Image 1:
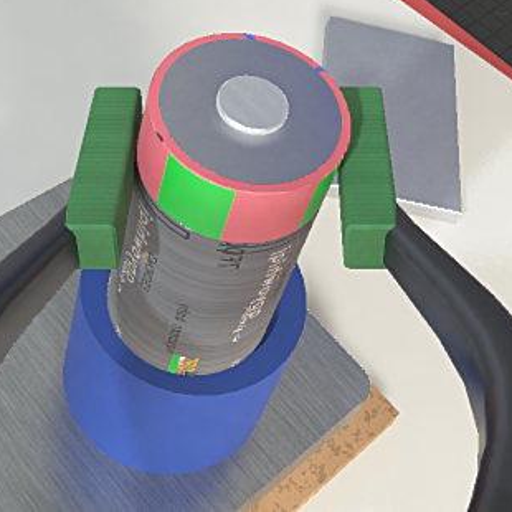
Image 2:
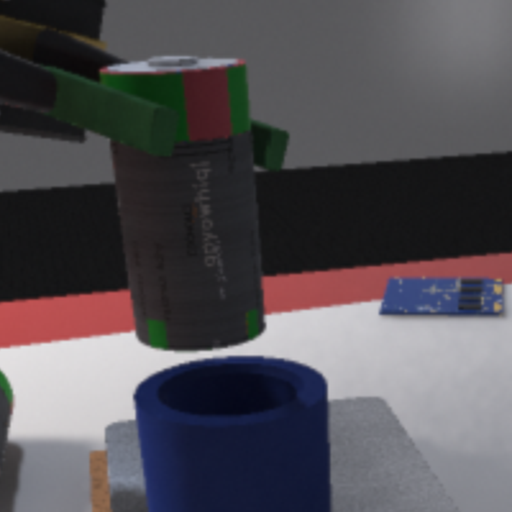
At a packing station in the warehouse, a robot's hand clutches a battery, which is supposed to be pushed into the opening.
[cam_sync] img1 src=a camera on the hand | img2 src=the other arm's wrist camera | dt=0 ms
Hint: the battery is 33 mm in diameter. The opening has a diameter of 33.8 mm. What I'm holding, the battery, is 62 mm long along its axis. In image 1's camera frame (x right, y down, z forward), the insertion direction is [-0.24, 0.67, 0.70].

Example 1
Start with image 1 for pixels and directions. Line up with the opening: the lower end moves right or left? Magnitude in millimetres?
Right, 0.5 mm
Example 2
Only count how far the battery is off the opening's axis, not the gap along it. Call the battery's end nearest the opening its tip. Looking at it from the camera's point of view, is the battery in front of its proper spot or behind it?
front
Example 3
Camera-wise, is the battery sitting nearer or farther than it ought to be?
nearer
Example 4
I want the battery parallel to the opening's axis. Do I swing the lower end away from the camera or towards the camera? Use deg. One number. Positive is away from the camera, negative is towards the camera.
-2
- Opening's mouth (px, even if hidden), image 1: (195, 287)
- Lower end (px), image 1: (189, 298)
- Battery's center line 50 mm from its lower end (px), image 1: (238, 148)
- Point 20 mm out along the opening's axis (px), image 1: (213, 235)
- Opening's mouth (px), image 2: (230, 388)
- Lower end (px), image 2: (201, 332)
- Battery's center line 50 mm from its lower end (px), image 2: (178, 117)
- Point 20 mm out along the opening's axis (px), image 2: (224, 310)
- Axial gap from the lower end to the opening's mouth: 12.0 mm
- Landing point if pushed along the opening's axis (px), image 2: (205, 378)
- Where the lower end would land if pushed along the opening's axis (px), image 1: (179, 328)
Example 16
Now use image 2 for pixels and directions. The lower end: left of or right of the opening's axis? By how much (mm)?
Left, 6.2 mm
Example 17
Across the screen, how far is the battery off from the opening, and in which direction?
6.2 mm to the left
